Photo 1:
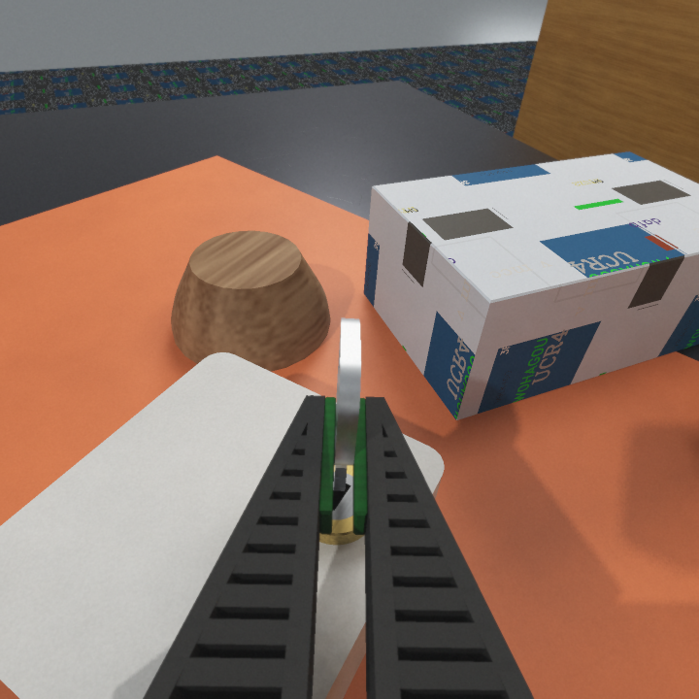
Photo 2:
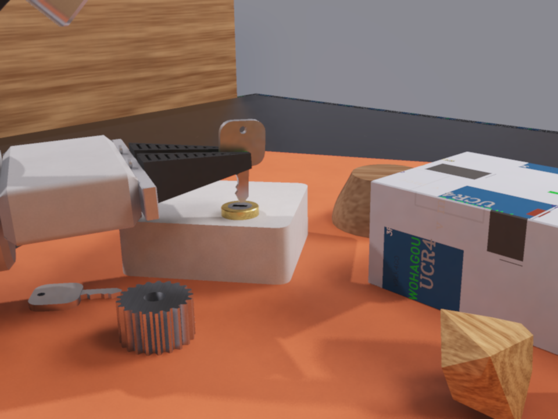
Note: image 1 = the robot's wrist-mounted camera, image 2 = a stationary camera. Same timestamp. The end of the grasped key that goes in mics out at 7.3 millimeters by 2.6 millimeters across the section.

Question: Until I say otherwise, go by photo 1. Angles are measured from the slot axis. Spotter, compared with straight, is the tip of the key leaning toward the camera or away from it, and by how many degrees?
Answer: Toward the camera, 2°
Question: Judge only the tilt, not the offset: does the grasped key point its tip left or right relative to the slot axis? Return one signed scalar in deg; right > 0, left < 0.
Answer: -1
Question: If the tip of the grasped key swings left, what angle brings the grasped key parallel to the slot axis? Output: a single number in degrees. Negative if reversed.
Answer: -1
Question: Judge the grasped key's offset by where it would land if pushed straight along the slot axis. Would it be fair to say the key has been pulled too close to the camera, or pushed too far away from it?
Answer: pushed
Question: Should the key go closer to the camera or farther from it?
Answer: Closer
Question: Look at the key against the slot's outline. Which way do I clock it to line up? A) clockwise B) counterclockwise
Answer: A
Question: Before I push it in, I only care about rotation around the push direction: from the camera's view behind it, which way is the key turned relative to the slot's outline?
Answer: Counterclockwise
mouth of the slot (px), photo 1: [336, 494]
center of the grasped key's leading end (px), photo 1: [339, 487]
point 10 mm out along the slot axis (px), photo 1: [338, 471]
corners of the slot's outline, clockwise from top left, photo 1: [339, 479], [351, 485], [334, 510], [322, 504]
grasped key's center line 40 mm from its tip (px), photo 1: [349, 362]
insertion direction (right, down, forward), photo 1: [-0.04, 0.75, 0.67]
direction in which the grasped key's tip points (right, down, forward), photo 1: [-0.06, 0.77, 0.63]
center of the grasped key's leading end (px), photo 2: [241, 201]
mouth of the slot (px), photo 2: [239, 205]
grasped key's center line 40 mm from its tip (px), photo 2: [242, 129]
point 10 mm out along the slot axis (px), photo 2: [239, 188]
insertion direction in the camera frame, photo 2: [0.02, 0.95, 0.30]
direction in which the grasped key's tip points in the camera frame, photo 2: [-0.03, 0.95, 0.31]
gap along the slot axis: 2.3 mm
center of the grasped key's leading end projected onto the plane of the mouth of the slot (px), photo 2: [241, 205]
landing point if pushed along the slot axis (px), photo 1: [338, 492]
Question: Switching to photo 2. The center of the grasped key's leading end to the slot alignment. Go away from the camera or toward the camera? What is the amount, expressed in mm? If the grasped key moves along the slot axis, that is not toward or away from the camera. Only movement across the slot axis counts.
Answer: away, 0.2 mm
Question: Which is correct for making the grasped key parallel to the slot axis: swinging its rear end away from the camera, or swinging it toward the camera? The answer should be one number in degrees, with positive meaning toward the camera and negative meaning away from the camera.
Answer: 0
